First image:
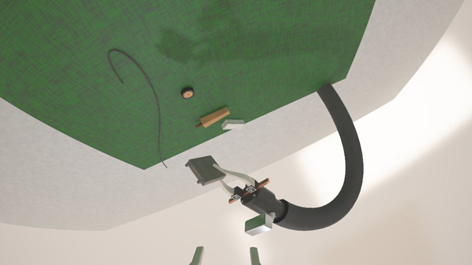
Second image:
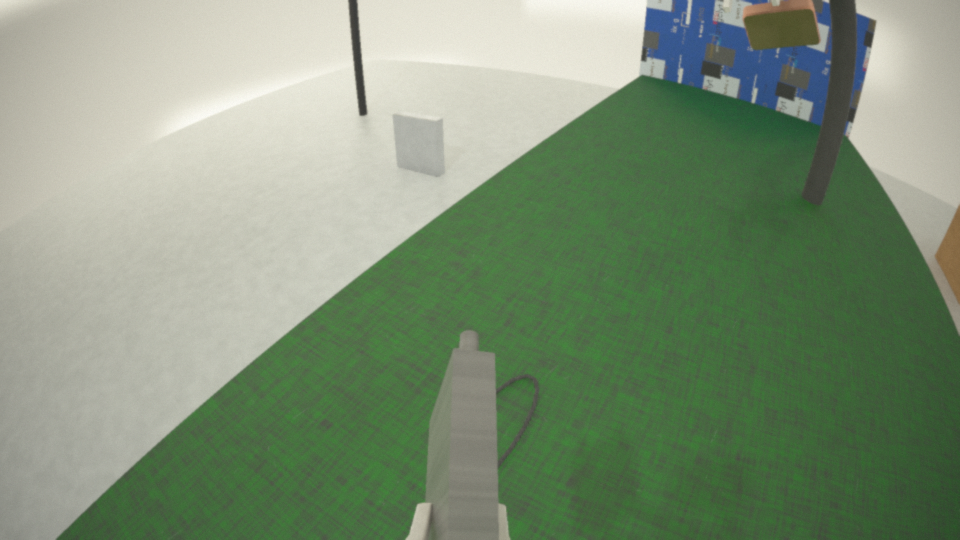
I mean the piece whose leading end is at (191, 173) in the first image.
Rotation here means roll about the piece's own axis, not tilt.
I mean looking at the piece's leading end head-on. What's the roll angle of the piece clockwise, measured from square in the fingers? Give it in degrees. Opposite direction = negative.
-12.9

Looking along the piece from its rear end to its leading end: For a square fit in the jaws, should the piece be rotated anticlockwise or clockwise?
anticlockwise

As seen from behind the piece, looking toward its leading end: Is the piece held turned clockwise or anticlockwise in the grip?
clockwise

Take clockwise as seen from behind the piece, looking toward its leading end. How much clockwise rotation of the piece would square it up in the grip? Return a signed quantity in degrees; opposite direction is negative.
-12.9

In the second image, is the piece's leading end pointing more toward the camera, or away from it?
away
